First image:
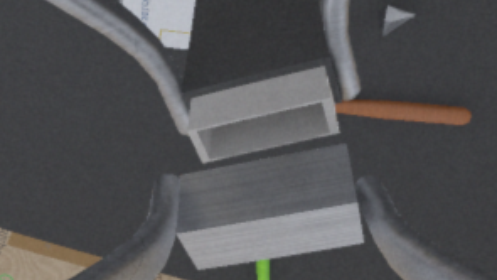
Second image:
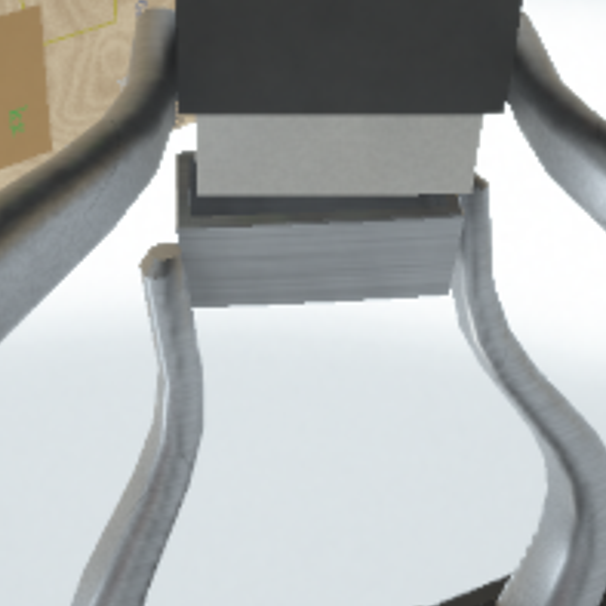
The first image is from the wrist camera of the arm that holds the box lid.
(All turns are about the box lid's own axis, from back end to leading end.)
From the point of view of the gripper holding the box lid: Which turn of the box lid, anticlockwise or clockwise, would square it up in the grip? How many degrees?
Clockwise, 17°

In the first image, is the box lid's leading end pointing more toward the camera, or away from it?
Away
